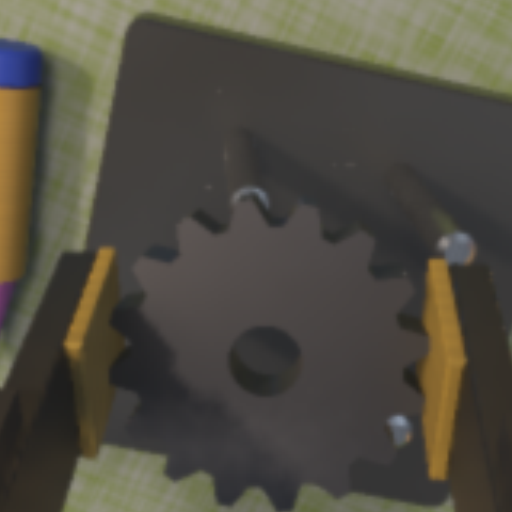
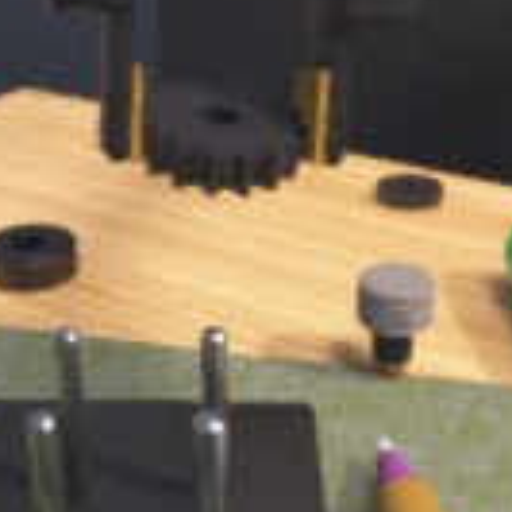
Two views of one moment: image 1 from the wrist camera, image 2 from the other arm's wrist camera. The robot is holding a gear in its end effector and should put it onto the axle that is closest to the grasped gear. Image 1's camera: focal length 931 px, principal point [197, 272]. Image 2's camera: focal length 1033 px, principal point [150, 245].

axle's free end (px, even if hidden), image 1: [249, 208]
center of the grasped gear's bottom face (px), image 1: [268, 341]
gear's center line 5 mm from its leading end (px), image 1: [266, 353]
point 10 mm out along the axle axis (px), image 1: [252, 226]
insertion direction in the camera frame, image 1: [0.00, -0.36, 0.93]
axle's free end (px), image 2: [210, 417]
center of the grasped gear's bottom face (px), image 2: [214, 152]
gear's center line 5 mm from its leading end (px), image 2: [218, 129]
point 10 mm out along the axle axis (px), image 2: [209, 379]
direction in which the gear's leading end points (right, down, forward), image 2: [-0.10, 0.82, 0.56]
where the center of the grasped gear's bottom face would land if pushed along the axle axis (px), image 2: [218, 428]
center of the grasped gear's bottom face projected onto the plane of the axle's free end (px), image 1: [244, 185]
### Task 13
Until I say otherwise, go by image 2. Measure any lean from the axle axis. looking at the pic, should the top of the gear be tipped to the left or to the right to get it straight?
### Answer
left
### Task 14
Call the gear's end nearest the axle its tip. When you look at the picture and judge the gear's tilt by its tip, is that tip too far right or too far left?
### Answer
The tip is too far left.
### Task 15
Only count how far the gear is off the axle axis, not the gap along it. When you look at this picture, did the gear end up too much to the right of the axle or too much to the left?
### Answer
right
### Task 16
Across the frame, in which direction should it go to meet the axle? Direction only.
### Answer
left
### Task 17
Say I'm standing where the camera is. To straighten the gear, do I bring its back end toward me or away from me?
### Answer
Away
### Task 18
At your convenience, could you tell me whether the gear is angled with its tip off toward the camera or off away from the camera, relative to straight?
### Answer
Away
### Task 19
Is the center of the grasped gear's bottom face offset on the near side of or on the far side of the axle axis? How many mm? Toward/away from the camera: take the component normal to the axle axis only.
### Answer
4.0 mm to the near side
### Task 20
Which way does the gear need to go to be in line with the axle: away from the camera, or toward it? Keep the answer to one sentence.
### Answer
It needs to go away from the camera.
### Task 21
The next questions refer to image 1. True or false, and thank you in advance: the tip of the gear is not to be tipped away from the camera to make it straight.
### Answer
True
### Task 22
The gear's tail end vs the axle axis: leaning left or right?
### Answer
left
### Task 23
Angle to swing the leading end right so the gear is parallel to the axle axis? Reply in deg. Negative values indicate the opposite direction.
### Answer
-5
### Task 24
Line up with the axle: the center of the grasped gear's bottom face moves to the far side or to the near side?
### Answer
far side
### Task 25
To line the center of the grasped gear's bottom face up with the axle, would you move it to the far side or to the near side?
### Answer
far side
